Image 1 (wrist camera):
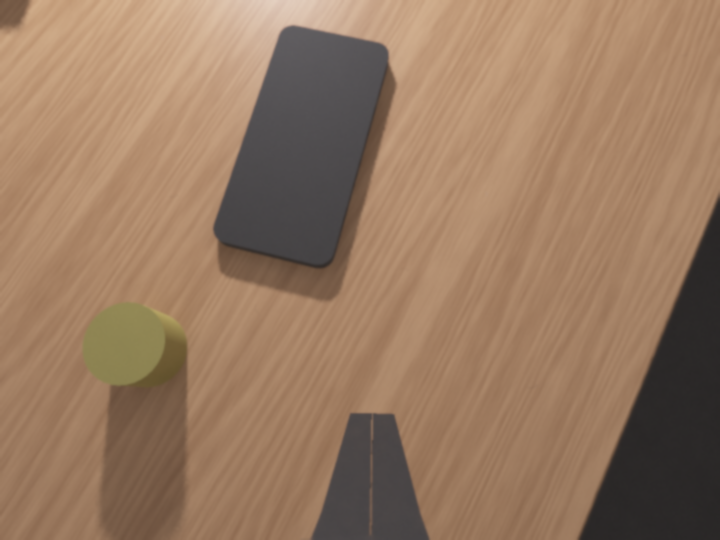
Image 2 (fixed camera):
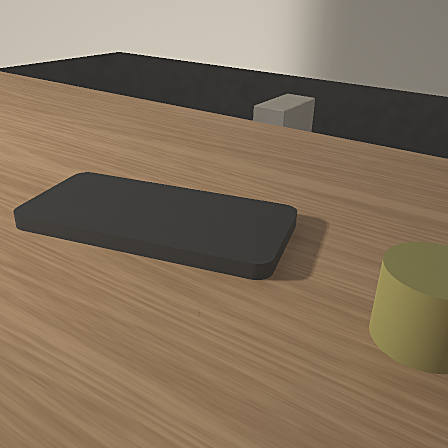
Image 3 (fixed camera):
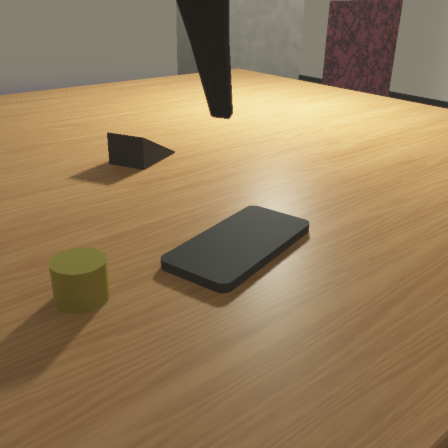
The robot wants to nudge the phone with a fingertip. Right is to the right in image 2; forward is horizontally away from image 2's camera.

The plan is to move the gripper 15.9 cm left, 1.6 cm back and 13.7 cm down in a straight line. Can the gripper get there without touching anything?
Yes
